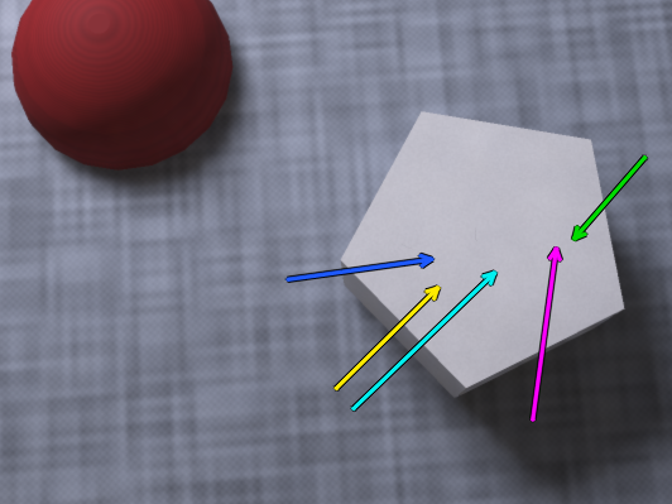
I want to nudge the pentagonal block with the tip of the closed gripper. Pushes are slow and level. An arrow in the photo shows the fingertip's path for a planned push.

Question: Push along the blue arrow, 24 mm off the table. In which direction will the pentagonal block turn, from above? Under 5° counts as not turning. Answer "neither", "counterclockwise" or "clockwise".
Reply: neither
